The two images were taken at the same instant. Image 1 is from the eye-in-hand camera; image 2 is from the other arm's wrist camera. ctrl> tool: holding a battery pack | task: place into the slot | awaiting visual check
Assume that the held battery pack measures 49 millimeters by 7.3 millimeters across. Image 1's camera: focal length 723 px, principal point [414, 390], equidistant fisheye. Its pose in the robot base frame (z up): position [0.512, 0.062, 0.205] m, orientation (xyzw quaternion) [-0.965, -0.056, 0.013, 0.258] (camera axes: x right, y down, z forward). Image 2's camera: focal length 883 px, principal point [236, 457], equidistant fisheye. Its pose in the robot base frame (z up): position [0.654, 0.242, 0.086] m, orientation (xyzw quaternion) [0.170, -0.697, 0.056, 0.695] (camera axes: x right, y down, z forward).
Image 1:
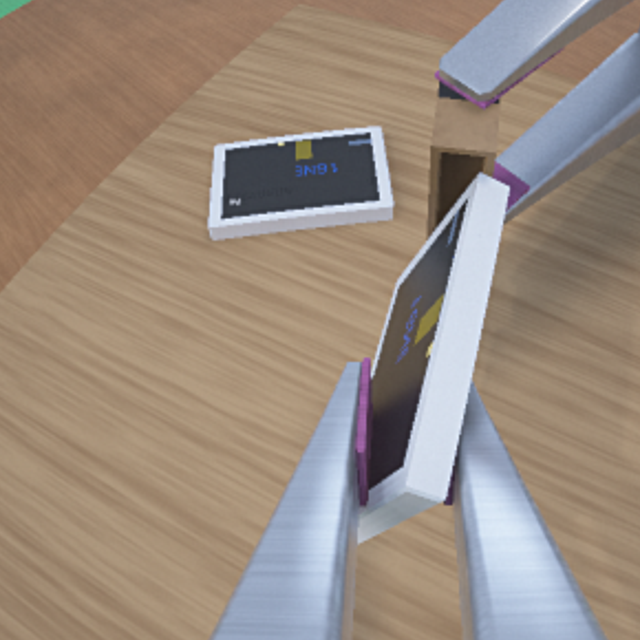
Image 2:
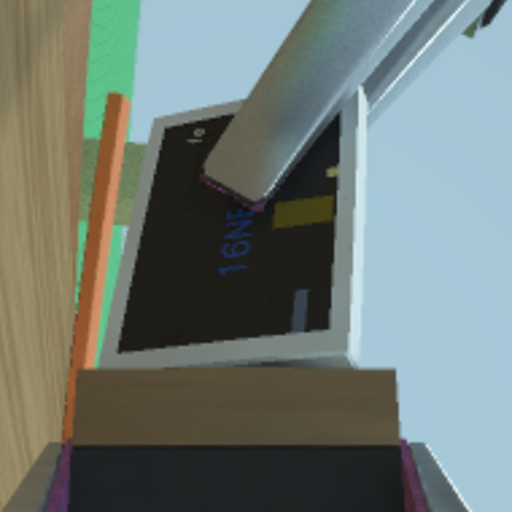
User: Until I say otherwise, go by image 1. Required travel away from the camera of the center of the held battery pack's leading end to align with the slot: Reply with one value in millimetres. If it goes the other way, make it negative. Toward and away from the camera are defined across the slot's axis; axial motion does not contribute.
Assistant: -2.6
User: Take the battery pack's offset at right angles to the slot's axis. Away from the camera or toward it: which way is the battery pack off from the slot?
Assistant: away
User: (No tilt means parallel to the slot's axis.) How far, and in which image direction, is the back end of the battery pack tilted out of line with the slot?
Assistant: 6° to the left
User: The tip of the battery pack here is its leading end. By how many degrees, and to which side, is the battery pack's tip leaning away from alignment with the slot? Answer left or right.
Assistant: 6 degrees, right
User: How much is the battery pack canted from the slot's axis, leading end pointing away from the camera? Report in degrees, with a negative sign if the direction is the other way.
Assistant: 6
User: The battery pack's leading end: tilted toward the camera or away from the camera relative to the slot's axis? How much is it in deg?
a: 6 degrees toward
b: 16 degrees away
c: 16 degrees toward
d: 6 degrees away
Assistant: d
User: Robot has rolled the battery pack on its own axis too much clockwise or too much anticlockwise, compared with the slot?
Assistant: clockwise
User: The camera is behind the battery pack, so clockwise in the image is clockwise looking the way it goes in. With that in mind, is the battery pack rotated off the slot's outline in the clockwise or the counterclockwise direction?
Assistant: It's rotated off in the clockwise direction.
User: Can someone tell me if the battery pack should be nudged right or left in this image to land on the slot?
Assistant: It should be nudged right.
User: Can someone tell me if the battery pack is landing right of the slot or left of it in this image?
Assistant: It's landing left of it.
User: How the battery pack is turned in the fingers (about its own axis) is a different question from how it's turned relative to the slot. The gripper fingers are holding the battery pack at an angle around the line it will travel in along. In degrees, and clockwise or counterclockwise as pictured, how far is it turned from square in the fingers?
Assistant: 22 degrees, clockwise
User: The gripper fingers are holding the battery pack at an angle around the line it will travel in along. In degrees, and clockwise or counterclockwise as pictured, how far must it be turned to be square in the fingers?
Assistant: 22 degrees, counterclockwise
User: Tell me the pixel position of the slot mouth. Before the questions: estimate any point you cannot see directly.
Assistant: [456, 223]
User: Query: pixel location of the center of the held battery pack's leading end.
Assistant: [448, 236]
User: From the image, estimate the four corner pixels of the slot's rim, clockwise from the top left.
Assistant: [441, 153], [485, 158], [467, 278], [433, 274]
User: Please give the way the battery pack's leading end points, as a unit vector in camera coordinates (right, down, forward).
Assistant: [0.22, -0.87, 0.44]
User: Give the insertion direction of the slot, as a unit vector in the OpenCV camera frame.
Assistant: [0.11, -0.93, 0.35]
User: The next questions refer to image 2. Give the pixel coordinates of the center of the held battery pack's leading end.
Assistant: [222, 375]
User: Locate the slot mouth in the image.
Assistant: [236, 383]
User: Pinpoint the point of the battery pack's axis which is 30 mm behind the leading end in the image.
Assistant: [239, 246]
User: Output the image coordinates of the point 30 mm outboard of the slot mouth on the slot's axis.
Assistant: [236, 241]
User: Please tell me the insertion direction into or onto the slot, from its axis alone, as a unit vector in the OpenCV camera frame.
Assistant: [0.00, 0.95, -0.32]
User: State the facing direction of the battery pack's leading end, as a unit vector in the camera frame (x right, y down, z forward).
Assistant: [-0.10, 0.91, -0.41]
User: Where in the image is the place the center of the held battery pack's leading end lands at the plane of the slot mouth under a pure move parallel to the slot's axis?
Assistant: [222, 386]
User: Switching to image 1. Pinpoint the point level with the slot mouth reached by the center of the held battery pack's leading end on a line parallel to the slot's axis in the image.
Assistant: [449, 228]
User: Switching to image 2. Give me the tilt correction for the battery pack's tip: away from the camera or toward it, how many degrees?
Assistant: Away from the camera, 6°
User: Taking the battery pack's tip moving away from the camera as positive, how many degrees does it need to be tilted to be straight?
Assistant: 6°
